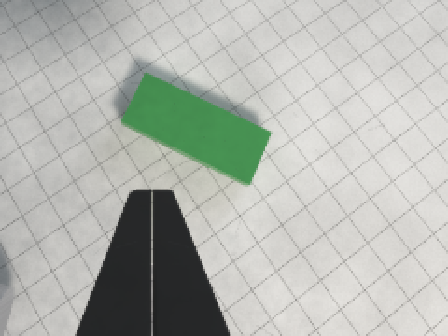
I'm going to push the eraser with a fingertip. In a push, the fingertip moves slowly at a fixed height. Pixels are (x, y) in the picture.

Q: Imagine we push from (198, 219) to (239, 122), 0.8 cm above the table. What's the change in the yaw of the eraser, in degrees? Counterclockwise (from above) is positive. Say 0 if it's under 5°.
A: 38
